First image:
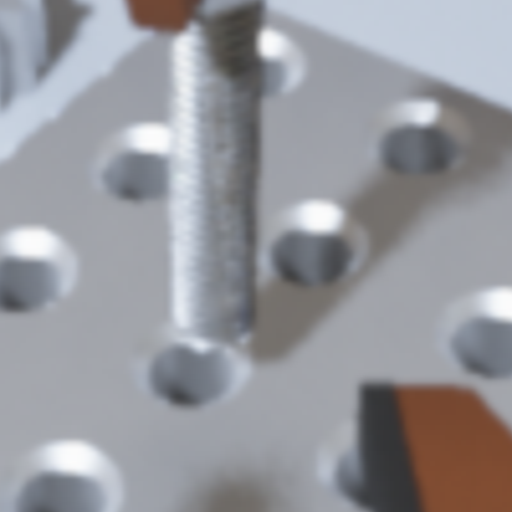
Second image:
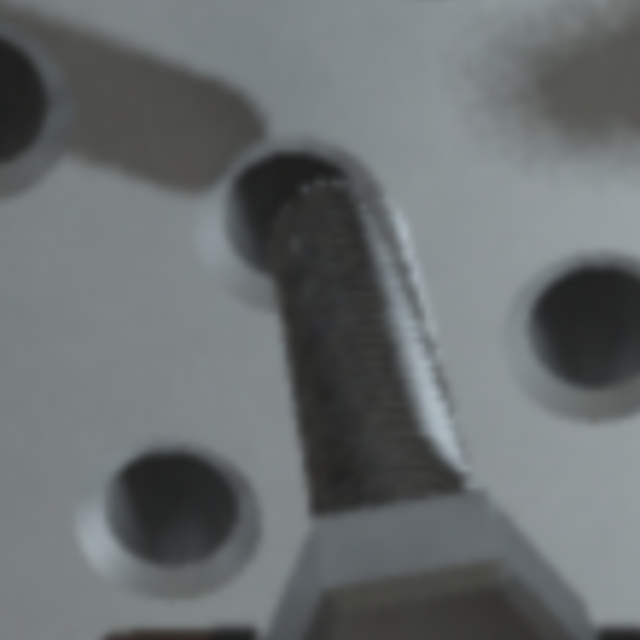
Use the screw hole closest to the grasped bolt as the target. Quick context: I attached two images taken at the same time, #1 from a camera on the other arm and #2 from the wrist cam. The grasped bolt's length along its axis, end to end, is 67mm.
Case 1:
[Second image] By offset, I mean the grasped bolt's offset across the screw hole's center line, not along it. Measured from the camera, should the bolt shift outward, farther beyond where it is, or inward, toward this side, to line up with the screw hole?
Outward
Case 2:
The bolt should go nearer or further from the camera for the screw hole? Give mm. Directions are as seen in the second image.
Further, 5 mm.
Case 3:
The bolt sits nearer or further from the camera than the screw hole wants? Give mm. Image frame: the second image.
Nearer, 5 mm.
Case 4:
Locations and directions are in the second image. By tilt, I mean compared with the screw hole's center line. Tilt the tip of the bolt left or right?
Right
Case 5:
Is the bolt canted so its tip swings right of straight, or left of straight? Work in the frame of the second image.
Left
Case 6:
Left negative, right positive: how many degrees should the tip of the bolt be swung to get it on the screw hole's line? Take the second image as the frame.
5°
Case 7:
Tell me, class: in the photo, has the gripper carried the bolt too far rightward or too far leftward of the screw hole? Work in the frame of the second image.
It has carried it too far rightward.
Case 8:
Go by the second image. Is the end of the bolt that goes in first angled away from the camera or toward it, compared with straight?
away
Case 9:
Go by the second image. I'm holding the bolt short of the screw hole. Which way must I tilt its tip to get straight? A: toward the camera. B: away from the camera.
A
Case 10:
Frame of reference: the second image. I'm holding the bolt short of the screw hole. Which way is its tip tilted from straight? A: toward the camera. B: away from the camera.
B
